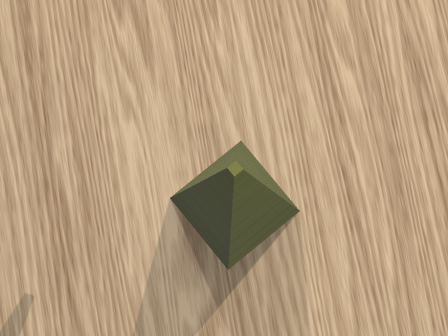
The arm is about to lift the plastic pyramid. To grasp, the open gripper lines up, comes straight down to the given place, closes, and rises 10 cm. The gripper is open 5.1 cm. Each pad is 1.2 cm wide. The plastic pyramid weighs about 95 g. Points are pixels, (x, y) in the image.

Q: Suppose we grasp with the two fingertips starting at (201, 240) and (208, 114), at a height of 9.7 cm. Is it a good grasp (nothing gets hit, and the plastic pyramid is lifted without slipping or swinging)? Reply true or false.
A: false
